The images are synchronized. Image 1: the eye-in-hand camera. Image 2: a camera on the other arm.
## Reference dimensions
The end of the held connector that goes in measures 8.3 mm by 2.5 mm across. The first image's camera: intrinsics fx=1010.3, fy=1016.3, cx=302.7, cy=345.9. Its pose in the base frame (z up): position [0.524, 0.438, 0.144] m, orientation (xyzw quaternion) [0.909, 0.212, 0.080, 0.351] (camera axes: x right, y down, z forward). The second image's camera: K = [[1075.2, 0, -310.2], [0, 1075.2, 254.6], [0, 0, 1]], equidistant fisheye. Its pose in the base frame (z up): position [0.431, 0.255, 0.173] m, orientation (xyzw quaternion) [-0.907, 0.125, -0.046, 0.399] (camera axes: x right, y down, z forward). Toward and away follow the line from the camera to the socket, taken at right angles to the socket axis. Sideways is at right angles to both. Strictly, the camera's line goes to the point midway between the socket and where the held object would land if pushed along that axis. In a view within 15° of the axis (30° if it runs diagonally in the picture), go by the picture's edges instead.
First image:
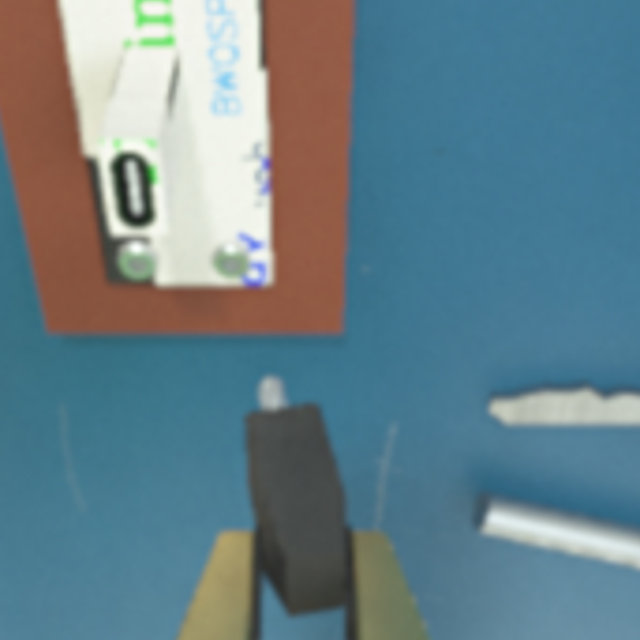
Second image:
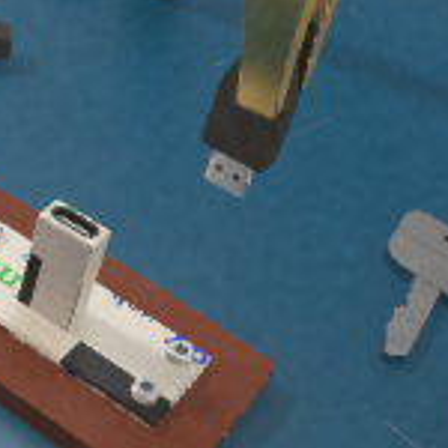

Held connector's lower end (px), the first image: (271, 403)
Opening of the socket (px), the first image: (133, 191)
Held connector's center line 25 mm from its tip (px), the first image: (315, 582)
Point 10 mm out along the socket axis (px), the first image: (120, 245)
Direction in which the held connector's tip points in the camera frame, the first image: [-0.19, -0.64, 0.74]
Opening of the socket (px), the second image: (75, 221)
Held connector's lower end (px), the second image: (223, 186)
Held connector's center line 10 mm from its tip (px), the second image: (242, 137)
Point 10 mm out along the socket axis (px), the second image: (87, 179)
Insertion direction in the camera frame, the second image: [0.02, 0.73, 0.68]
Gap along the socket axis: 12.6 mm
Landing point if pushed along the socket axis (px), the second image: (204, 239)
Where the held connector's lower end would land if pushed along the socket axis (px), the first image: (274, 330)
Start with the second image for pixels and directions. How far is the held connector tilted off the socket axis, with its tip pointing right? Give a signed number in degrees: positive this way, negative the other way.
-2
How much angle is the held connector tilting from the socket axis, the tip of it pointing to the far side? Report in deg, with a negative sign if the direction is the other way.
-11
